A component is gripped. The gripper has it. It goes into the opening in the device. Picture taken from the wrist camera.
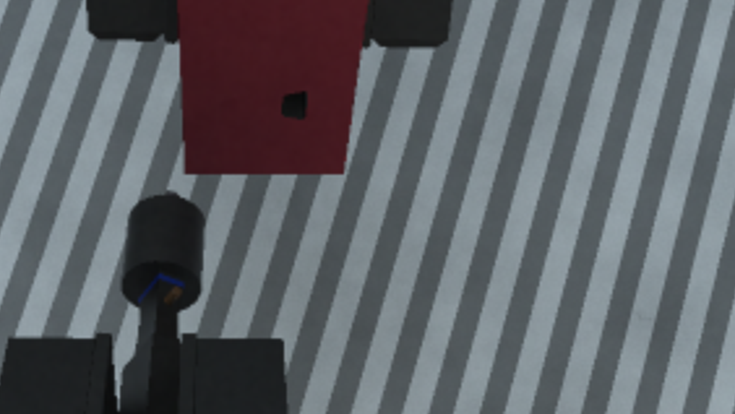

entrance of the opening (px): [294, 105]
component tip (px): [169, 195]
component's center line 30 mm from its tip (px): [155, 358]
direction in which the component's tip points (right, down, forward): [0.04, -0.85, 0.53]
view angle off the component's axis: 46 degrees
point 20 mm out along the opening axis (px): [299, 212]
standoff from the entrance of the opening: 7.9 mm
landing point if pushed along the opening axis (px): [170, 156]

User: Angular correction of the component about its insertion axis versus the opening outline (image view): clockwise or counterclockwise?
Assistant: counterclockwise

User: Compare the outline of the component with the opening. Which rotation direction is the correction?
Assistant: Counterclockwise

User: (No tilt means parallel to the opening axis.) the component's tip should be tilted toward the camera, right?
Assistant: yes

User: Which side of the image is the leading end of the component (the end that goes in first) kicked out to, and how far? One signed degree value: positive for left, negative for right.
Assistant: -2°

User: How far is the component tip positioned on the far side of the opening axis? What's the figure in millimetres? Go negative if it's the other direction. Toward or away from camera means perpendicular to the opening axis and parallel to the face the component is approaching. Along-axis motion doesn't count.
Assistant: +10.0

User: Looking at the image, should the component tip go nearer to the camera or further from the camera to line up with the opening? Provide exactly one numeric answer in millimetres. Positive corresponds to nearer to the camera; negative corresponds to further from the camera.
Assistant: +10.0
